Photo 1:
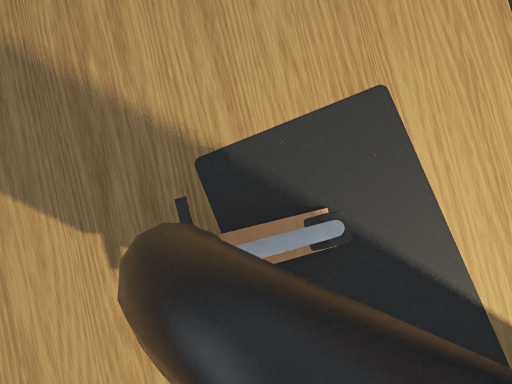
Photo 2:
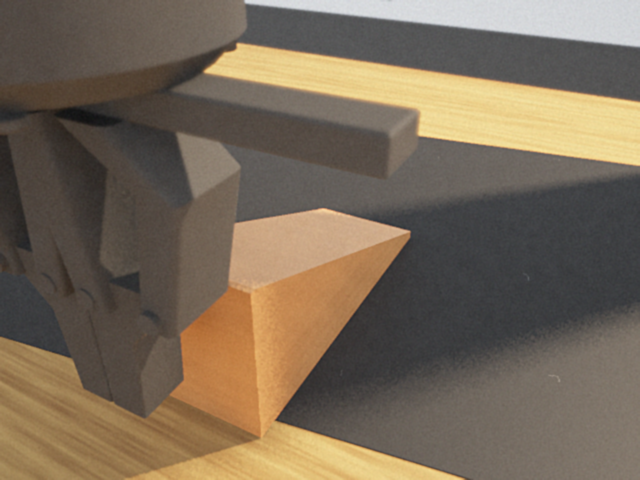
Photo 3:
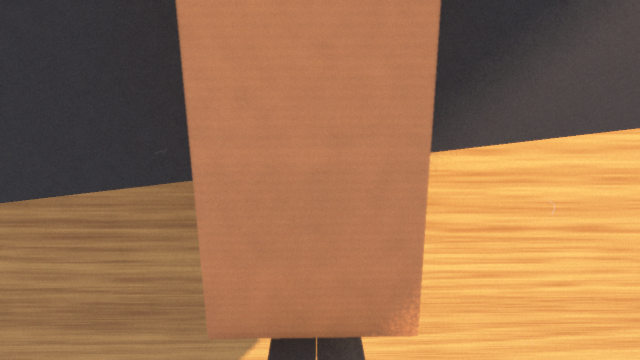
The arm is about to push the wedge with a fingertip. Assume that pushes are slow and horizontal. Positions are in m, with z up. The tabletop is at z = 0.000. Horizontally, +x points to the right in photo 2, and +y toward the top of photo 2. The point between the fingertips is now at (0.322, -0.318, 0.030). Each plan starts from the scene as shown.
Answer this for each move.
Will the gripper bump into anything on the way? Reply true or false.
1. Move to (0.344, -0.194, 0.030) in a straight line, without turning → true
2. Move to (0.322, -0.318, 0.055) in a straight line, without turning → false
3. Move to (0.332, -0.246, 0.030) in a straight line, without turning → true
